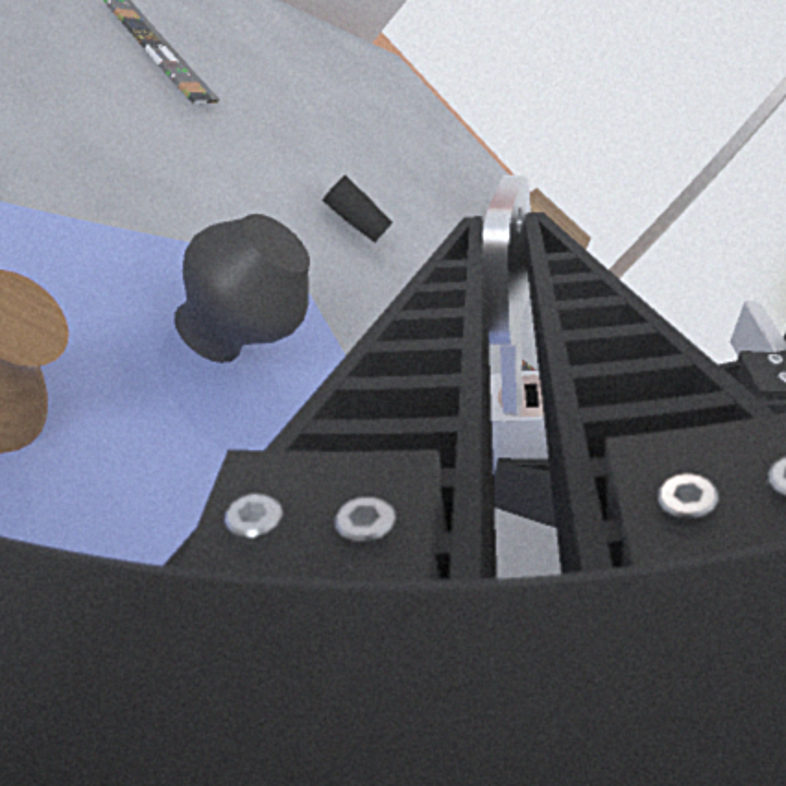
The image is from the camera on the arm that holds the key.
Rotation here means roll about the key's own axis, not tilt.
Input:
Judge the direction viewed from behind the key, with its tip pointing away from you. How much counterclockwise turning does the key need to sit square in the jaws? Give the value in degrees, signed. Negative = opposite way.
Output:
11
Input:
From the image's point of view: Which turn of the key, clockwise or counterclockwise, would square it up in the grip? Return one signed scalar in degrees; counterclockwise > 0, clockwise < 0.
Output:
11
